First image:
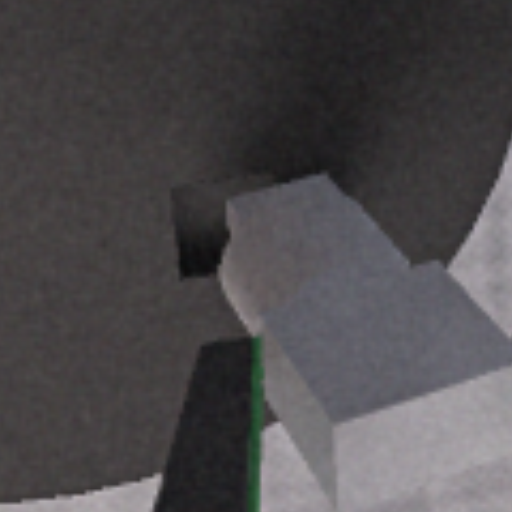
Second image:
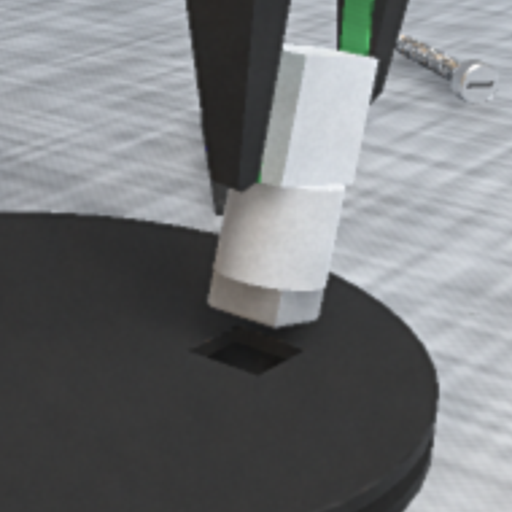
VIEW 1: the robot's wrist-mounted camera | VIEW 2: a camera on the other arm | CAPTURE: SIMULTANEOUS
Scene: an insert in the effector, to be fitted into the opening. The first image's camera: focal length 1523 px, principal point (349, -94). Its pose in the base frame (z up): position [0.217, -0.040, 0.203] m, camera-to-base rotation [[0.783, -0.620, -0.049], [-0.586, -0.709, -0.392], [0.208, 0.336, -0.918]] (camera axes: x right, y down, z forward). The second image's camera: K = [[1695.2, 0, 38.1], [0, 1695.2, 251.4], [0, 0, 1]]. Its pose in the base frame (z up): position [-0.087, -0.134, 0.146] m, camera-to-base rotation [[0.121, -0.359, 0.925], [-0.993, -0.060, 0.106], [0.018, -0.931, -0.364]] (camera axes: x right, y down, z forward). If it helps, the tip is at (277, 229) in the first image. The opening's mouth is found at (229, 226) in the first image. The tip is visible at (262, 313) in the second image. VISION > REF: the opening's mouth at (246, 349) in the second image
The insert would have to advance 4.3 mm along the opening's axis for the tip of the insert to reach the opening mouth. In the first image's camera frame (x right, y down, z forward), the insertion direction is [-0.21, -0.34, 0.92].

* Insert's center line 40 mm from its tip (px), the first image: (417, 413)
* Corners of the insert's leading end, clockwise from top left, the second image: (210, 305), (251, 299), (314, 320), (274, 327)
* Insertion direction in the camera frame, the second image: [-0.02, 0.93, 0.36]
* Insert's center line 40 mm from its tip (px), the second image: (308, 75)
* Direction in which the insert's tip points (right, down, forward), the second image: [-0.16, 0.97, 0.21]
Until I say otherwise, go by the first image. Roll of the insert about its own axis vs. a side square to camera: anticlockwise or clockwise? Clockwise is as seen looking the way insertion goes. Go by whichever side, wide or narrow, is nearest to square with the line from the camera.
Clockwise
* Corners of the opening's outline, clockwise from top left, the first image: (172, 187), (278, 172), (284, 263), (180, 279)
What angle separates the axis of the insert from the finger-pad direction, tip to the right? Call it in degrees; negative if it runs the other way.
-23
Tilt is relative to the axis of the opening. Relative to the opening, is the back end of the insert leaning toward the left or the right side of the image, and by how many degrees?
Toward the right side, 12 degrees
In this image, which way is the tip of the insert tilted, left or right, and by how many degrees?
Left, 12 degrees
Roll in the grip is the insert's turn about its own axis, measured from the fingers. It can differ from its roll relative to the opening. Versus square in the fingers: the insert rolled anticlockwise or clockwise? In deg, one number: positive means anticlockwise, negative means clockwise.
+1
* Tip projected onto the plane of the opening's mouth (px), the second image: (260, 337)
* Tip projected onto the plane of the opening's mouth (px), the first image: (272, 211)
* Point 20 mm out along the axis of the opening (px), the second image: (254, 235)
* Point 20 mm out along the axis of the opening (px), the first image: (252, 315)
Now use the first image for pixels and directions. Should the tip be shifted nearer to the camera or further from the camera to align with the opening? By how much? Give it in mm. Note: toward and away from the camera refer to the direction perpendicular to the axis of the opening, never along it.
Further, 0.2 mm
